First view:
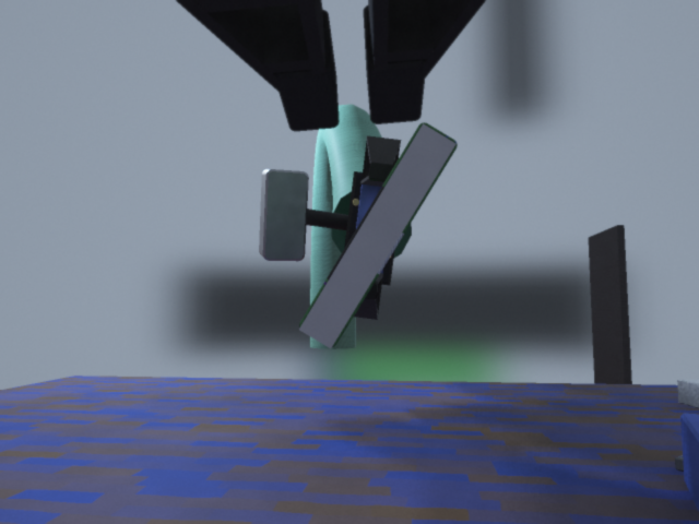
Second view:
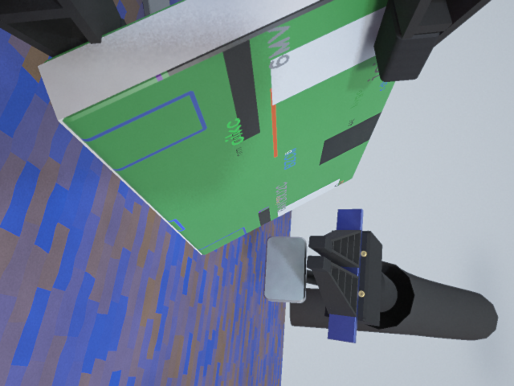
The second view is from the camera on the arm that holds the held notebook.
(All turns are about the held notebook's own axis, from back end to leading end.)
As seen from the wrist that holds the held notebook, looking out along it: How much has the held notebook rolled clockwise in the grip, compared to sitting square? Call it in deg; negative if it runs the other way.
-24
